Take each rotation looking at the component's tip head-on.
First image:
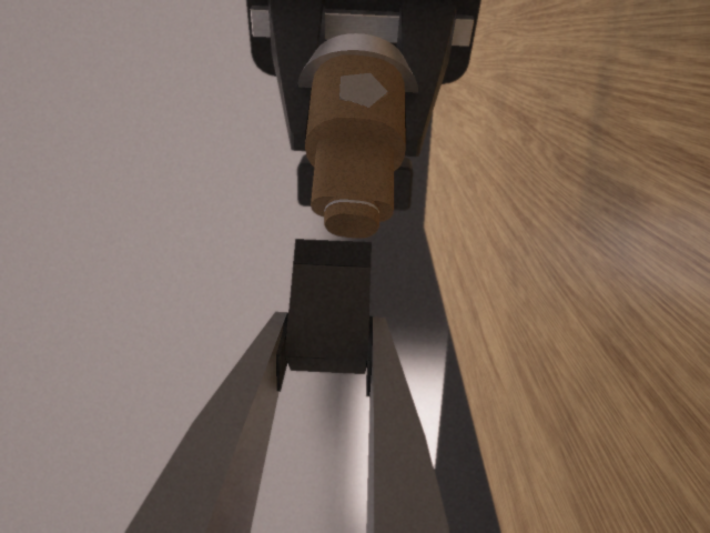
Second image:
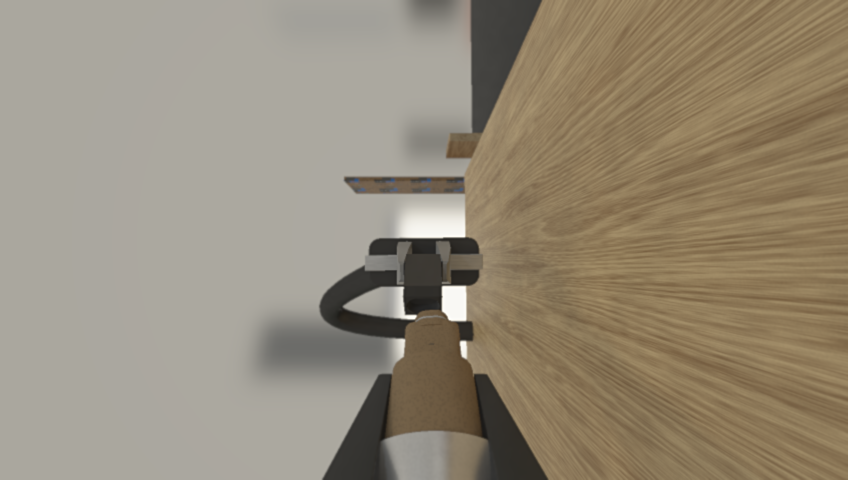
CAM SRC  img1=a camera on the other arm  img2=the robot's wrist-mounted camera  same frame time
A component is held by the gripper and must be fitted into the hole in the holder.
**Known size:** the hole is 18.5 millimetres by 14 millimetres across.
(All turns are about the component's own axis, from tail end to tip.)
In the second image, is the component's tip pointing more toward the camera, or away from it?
away
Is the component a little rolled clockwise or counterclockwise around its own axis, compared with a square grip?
clockwise
